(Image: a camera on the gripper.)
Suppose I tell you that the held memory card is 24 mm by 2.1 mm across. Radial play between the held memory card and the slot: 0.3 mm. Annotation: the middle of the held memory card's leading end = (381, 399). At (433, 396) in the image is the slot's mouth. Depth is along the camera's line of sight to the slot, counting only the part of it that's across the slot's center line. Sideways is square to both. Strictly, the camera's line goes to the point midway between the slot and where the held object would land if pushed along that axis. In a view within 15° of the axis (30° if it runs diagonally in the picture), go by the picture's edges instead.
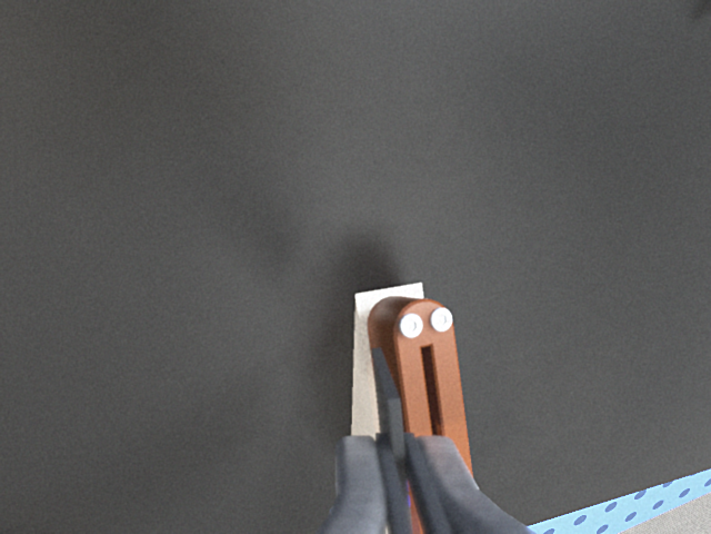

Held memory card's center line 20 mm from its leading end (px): (391, 438)
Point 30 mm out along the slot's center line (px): (506, 435)
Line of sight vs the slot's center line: 30°
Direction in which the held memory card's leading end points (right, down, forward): [-0.06, -0.11, 0.99]
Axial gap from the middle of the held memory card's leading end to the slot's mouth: 3.1 mm
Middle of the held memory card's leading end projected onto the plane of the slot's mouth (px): (376, 395)
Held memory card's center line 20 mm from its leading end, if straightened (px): (418, 425)
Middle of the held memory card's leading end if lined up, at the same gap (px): (439, 399)
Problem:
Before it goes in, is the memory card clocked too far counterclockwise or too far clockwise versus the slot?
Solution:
clockwise
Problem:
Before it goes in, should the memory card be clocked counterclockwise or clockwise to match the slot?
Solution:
counterclockwise
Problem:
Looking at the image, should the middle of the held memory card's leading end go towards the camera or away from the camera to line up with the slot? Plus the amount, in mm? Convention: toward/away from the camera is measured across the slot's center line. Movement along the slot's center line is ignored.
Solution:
13.2 mm away
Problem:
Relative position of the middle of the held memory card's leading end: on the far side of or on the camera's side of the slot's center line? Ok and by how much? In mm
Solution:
13.2 mm to the camera's side
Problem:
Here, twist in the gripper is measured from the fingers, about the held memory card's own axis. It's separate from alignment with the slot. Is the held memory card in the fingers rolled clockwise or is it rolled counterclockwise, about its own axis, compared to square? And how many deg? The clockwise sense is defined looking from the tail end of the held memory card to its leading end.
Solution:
7° counterclockwise
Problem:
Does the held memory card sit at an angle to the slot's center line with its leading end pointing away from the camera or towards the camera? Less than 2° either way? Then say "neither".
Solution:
Away
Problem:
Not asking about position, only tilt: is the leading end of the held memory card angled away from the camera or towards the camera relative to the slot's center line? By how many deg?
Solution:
10° away
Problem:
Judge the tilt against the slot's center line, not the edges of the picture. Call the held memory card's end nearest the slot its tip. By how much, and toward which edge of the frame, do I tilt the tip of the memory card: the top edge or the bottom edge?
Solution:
13° toward the bottom edge
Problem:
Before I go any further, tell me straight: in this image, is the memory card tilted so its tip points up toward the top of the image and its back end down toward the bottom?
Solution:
Yes
